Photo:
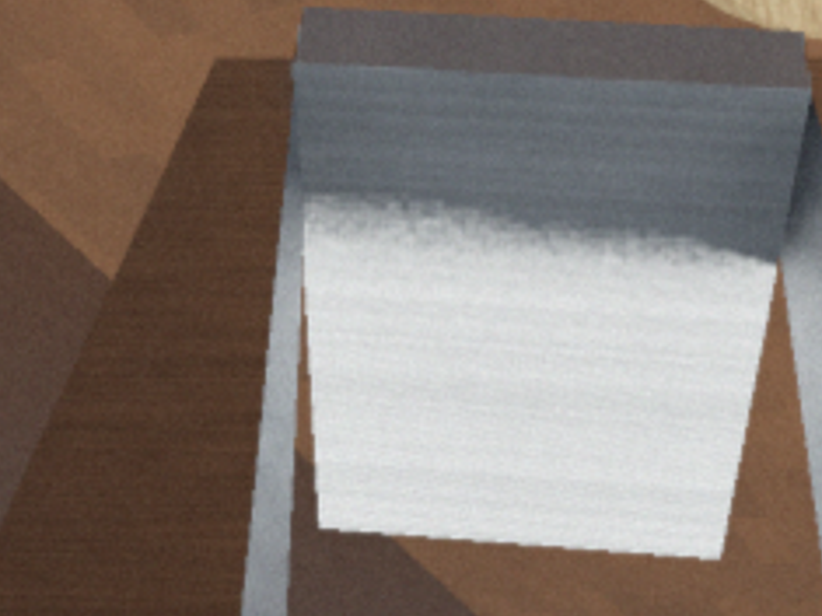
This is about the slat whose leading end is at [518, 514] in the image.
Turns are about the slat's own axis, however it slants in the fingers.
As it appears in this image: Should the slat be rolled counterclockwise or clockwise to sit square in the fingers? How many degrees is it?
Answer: counterclockwise, 4°
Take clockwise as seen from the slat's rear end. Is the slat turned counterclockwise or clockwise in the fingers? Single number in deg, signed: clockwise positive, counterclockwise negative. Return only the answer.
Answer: 4
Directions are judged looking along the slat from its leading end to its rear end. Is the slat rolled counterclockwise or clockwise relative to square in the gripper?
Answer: counterclockwise
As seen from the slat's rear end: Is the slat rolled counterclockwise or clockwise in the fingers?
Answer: clockwise
